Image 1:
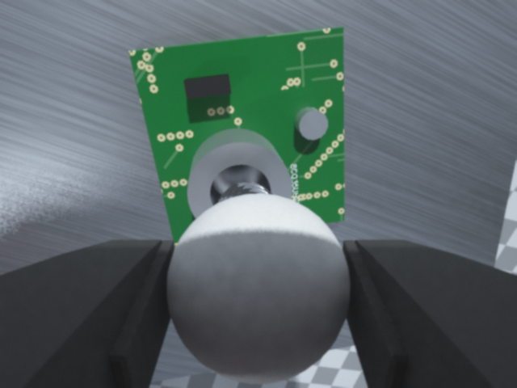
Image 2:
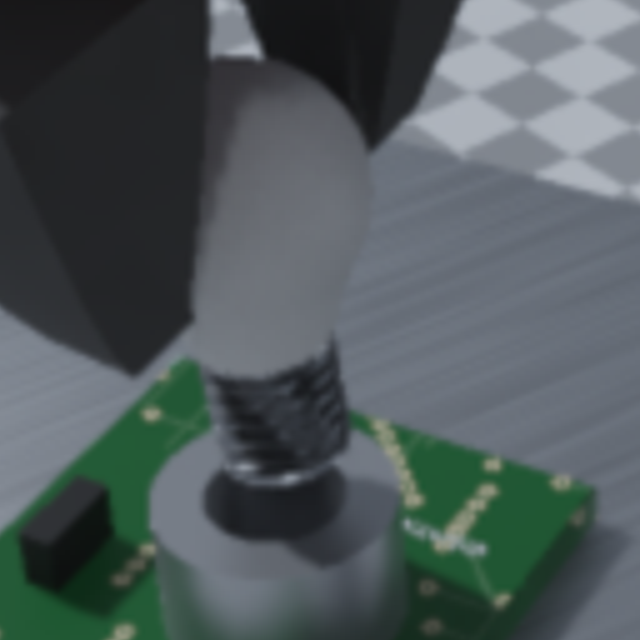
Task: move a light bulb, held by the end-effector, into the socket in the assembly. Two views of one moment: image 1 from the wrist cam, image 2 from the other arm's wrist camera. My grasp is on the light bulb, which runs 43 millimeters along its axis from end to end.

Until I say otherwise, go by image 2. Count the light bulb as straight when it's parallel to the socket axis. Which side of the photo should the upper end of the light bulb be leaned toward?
The right.

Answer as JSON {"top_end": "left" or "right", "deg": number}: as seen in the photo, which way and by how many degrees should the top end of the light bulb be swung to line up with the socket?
{"top_end": "right", "deg": 5}

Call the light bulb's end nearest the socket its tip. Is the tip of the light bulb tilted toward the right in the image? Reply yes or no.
yes

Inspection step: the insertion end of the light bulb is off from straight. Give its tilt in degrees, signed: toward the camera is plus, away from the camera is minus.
2°

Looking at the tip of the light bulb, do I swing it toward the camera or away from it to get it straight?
Away

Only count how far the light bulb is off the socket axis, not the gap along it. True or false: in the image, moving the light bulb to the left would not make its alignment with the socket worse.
True

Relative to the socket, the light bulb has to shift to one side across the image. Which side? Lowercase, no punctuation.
left
